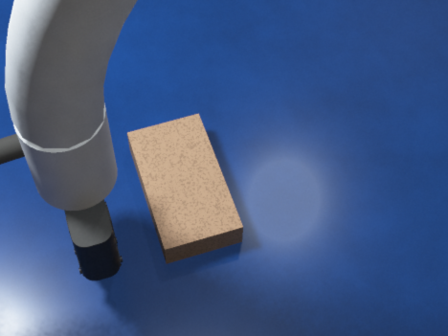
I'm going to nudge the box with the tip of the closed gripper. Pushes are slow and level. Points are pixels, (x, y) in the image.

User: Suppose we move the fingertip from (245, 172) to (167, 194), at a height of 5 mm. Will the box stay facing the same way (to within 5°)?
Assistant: Yes
